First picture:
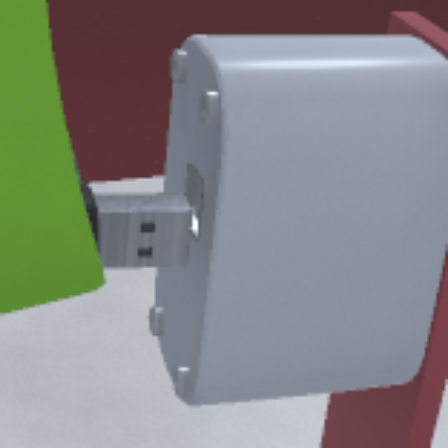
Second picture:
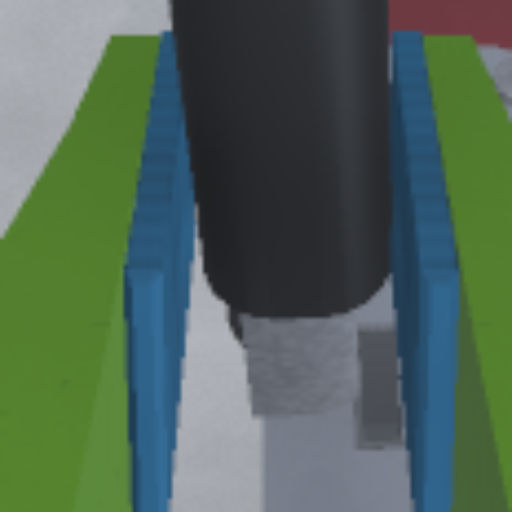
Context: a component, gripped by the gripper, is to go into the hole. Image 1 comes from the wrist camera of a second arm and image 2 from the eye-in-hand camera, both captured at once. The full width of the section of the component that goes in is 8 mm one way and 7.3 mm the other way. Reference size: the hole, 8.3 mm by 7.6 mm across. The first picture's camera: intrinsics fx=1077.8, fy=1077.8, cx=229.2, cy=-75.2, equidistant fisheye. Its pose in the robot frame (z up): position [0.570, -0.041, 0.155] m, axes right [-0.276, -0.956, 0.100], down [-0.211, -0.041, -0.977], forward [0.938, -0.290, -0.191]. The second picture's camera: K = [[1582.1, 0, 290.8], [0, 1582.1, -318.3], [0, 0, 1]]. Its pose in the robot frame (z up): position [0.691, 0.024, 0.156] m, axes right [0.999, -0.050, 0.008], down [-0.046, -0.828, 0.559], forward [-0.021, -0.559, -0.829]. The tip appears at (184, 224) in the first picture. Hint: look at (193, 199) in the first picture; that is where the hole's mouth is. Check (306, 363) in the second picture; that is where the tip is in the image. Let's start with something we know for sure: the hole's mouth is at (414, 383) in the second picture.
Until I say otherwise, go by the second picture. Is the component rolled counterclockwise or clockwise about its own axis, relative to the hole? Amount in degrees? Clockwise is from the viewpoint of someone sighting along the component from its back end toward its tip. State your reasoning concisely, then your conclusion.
Across its tip, its midline runs from (253, 364) to (358, 361)
Matched to the hole, that would run from (253, 365) to (358, 361)
So it's rolled about 1° clockwise
=> Clockwise, 1°

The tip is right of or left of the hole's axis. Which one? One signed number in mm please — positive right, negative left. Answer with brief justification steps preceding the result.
Tip at (306, 363), hole at (414, 383)
Gap along the axis ≈ 3.1 mm
Pushed straight in, it lands at (308, 389)
Its miss has a component of 106.8 px left
Scale that way ≈ 14.24 px/mm
Offset = 106.8 / 14.24 = 7.5 mm
=> -7.5

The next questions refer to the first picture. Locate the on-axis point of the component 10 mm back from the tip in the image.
(106, 226)

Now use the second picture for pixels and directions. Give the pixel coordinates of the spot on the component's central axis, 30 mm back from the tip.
(283, 62)

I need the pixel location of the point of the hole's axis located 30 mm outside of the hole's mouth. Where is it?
(411, 91)

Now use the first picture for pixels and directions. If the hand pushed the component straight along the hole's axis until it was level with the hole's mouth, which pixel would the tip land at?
(207, 223)
